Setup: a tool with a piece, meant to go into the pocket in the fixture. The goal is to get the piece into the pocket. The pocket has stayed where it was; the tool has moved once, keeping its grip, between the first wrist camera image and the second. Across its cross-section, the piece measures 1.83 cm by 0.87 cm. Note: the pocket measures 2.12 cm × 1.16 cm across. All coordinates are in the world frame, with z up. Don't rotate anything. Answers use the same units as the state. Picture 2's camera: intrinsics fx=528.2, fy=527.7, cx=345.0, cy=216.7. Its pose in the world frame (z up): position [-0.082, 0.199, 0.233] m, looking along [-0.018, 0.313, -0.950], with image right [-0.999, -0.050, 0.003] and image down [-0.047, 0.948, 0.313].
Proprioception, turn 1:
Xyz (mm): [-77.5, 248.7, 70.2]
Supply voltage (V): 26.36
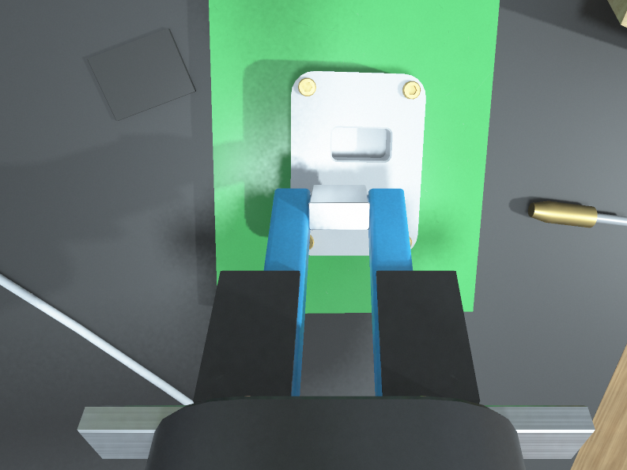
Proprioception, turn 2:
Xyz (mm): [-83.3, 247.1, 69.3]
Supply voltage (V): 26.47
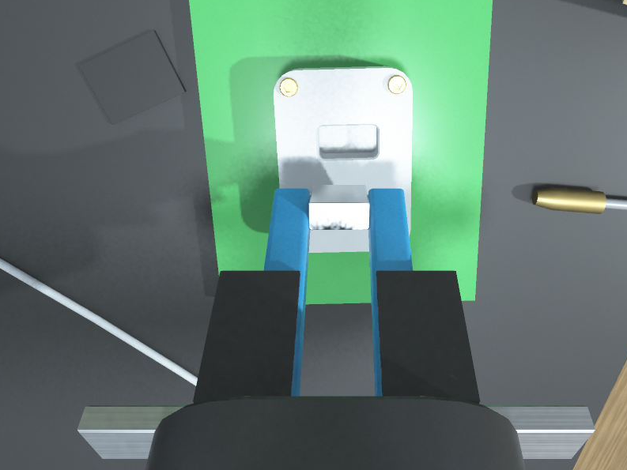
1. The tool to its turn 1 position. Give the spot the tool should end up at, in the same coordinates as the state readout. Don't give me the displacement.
[-77.5, 248.7, 70.2]
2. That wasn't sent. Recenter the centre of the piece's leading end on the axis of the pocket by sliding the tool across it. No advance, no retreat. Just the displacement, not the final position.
[-2.1, -16.8, 0.0]
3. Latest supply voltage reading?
26.47 V
